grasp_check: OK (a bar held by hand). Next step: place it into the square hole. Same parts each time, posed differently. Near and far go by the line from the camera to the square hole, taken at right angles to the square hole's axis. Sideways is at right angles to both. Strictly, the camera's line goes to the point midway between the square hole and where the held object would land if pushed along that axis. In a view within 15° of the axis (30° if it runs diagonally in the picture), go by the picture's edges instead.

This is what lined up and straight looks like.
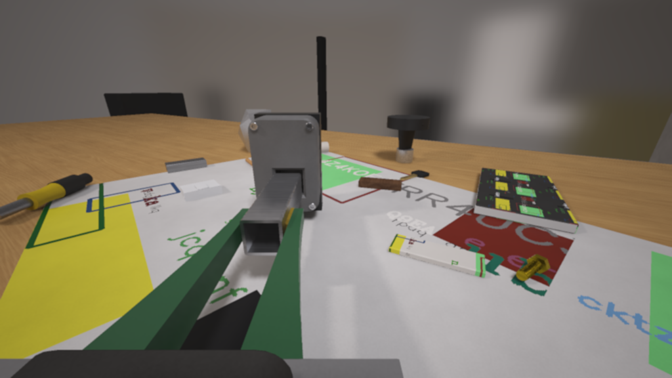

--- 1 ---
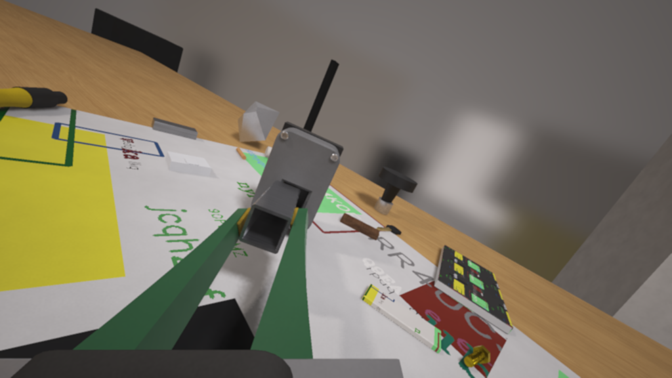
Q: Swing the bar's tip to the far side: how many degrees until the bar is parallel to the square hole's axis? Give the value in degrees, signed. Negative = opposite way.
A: -6.7
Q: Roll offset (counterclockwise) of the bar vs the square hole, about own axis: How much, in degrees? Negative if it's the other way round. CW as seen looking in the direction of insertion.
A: 0.2
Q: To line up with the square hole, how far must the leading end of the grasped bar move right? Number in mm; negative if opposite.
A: 6.1
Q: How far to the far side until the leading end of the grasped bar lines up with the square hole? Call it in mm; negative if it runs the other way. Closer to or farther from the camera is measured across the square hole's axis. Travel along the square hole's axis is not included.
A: 0.1
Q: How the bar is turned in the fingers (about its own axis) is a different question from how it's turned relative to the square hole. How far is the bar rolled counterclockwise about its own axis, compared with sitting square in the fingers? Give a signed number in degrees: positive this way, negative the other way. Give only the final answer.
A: -23.8
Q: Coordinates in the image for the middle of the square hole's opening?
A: (291, 199)
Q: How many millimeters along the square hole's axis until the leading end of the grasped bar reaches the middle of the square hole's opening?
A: 2.2 mm

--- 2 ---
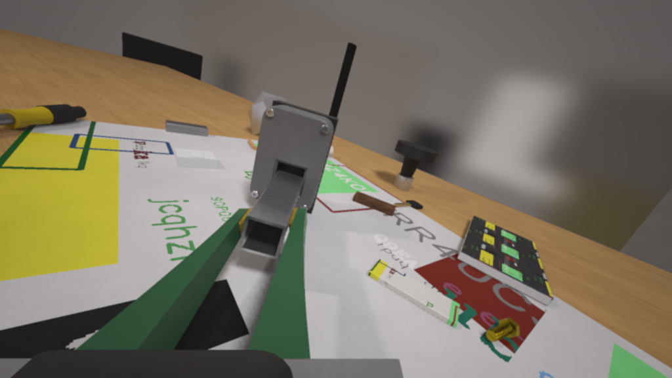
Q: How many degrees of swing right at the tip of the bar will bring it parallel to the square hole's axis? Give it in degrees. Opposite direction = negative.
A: 3.4
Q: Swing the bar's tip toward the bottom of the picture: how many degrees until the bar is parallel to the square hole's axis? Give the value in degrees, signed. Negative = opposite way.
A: 1.6
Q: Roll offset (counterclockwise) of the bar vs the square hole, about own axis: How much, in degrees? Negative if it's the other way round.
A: -2.8
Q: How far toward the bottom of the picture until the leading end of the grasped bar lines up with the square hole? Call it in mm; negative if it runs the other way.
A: -5.1
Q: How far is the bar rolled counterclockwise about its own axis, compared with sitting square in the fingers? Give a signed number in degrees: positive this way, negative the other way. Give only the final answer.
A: -18.8
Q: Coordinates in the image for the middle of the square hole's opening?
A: (288, 179)
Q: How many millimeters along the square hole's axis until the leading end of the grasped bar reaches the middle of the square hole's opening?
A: 0.9 mm

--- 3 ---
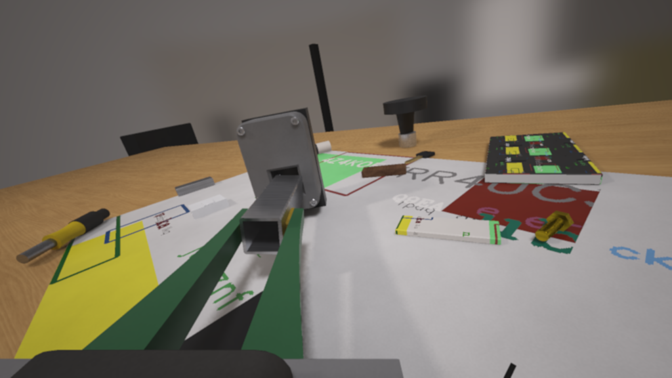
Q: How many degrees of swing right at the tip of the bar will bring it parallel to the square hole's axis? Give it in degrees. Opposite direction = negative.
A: -1.0
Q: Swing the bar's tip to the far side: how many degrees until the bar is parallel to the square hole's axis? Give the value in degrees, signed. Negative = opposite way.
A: -0.8
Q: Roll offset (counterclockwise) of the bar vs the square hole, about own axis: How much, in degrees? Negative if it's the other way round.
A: -10.3
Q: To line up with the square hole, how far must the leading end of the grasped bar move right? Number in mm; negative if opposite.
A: -3.7
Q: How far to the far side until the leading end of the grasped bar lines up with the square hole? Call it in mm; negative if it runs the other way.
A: -1.4
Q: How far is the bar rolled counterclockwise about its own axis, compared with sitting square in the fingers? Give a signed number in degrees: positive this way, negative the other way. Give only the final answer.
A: 0.0
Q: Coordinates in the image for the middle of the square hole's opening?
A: (286, 182)
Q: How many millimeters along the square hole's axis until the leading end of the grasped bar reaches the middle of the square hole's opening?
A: 2.9 mm

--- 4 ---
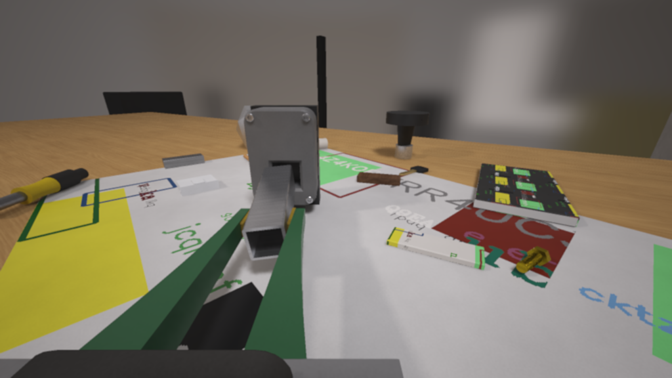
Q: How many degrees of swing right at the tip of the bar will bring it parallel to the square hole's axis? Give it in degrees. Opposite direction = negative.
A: 8.8
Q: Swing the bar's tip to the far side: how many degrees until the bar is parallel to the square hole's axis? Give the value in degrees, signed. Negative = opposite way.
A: 3.1
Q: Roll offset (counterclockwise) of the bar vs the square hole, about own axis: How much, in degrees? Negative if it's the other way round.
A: 4.2
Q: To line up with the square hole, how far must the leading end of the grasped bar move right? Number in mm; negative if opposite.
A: 3.0
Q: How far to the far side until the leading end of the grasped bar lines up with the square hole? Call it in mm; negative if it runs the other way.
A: -1.9
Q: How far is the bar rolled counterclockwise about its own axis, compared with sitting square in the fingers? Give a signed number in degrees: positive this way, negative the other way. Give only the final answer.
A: 3.9
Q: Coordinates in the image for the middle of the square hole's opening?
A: (286, 176)
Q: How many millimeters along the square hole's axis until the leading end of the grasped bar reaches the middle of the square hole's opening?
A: 5.0 mm

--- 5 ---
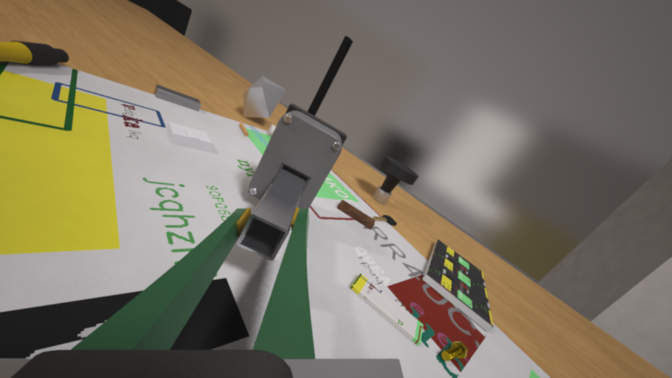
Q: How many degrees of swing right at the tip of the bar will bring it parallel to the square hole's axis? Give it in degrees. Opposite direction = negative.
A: 0.1
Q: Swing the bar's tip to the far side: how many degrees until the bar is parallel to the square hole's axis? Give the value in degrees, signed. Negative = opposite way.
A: 0.0
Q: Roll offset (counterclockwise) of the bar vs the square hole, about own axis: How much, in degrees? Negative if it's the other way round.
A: 0.0
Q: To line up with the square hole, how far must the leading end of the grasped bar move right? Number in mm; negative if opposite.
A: 0.3
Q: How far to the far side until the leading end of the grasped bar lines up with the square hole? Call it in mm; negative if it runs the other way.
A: 0.0
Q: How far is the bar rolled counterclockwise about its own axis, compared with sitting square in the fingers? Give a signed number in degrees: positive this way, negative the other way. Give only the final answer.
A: -29.4
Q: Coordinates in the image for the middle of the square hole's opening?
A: (289, 183)
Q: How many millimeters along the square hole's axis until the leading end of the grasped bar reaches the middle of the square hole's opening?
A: 5.2 mm

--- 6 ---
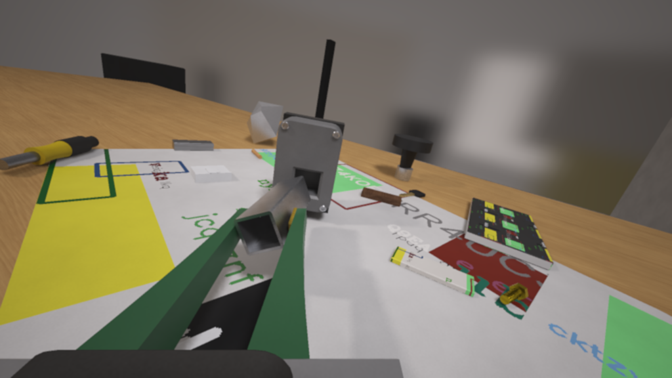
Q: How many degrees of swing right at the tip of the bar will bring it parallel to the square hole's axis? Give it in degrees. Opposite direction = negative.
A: -6.3
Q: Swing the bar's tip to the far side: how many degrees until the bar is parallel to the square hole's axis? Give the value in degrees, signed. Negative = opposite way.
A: -2.2
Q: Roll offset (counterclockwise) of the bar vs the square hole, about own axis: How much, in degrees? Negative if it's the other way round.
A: 26.6
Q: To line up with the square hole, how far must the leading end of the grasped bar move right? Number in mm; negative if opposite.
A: 6.3
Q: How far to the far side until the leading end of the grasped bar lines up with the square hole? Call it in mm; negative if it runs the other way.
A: -2.6
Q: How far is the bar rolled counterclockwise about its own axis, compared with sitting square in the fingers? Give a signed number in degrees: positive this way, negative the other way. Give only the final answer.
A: 15.9
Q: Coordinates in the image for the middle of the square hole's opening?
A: (306, 183)
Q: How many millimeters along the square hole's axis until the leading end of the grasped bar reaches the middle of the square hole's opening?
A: 16.6 mm
